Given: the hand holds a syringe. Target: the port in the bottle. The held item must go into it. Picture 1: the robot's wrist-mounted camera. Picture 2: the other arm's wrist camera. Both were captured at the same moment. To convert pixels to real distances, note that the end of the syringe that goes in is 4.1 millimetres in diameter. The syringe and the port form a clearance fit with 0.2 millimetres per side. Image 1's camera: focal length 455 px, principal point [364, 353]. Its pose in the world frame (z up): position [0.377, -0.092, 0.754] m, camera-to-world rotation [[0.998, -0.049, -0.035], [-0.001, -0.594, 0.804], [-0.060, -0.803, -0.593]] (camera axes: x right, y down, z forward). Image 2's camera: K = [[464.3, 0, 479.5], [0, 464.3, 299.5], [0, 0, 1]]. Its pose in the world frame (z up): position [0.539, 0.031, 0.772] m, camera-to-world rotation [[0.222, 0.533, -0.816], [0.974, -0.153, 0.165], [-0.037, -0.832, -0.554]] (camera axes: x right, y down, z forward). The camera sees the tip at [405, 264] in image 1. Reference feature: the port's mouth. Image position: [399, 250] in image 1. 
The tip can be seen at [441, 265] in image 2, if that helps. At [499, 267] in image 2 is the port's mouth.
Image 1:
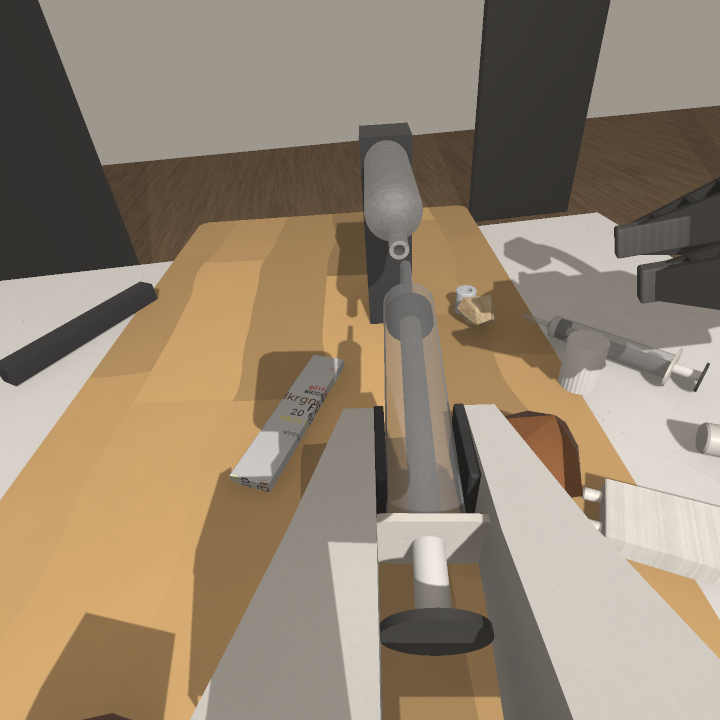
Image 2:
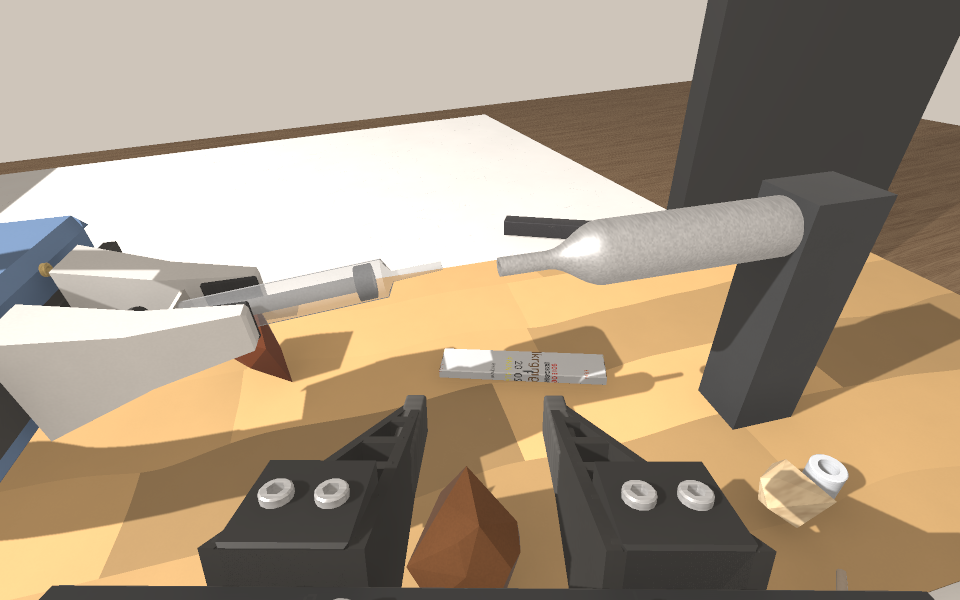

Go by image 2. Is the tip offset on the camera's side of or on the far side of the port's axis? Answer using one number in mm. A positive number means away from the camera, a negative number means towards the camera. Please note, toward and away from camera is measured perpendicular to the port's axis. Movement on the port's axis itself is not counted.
-3

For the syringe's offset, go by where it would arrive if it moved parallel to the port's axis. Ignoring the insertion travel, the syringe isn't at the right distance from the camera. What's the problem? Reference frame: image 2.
It's too close to the camera.

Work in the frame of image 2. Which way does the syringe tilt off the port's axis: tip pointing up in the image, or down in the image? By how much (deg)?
4° up

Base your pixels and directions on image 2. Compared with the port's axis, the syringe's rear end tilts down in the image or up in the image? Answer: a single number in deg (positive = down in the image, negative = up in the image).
4

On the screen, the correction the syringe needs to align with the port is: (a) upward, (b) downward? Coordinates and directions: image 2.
(b) downward

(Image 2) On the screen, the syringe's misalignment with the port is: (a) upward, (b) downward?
(a) upward

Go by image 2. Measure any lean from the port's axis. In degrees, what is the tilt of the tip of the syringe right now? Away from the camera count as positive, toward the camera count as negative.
-4°

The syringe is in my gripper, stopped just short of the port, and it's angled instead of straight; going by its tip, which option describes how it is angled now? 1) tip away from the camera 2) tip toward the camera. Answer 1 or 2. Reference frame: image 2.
2
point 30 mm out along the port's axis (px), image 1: [405, 288]
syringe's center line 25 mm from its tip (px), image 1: [408, 309]
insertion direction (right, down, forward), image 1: [0.00, -0.59, 0.80]
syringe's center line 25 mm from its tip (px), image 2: [375, 279]
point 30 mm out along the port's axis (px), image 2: [422, 278]
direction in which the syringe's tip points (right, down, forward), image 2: [0.97, -0.22, 0.08]
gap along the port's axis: 22 mm
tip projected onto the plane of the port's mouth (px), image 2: [499, 257]
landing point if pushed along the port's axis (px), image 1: [400, 238]
